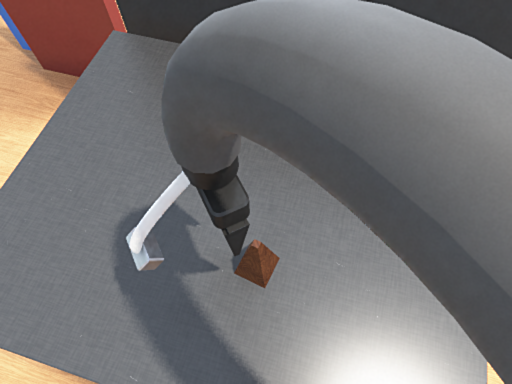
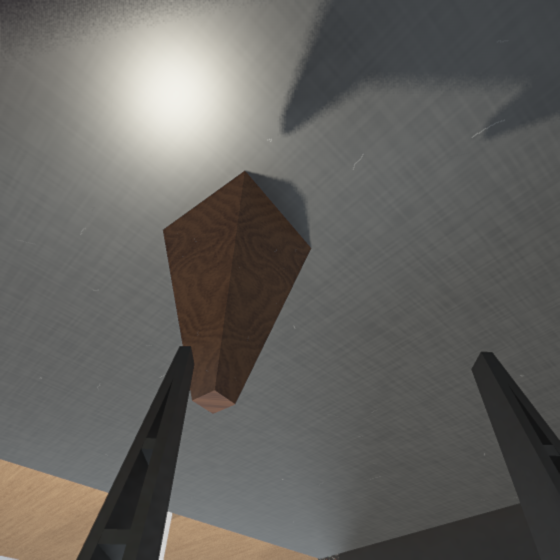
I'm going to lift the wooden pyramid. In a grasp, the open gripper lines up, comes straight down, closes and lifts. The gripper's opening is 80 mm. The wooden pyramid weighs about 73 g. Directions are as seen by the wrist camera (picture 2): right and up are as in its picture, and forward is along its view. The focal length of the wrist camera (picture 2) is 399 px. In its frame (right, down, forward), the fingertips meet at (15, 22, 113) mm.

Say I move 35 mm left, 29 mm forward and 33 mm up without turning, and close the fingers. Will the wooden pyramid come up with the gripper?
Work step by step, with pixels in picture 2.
Open fingertips: (113, 247) and (338, 252)
Their height above the table: 58 mm
Way in: clear.
Between the pads: nothing. They close 13 mm to the side of it.
Answer: No

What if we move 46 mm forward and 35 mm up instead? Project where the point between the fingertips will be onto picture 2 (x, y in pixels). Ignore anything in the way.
(318, 246)

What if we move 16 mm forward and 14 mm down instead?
(327, 390)
